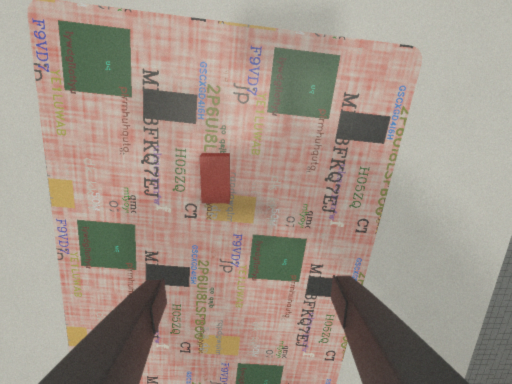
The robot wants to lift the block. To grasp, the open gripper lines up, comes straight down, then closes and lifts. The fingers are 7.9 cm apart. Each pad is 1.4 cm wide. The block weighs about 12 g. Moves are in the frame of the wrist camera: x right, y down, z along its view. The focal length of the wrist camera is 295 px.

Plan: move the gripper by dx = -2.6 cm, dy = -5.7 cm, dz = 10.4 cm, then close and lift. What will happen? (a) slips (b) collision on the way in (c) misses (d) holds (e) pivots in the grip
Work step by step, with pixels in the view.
Open fingertips: (172, 179) and (267, 177)
Their height above the table: 1.1 cm
Way in: clear.
The fingers overlap it by 0.3 cm from their tips.
Width at the pads: 2.3 cm
Once gripped, the pads press on it head-on.
Weight: about 12 g
Center of mass: (215, 178), 0.1 cm horizontally from the middle of where it's gripped
The pads can hold that.
Answer: d
